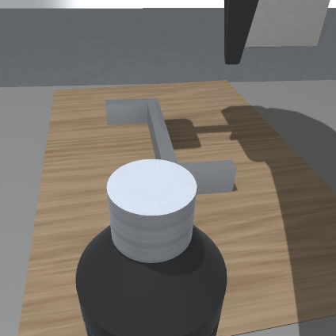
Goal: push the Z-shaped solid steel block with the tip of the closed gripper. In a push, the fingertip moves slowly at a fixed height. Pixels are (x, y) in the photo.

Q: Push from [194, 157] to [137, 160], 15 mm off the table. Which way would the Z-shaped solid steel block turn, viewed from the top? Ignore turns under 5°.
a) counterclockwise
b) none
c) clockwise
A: c
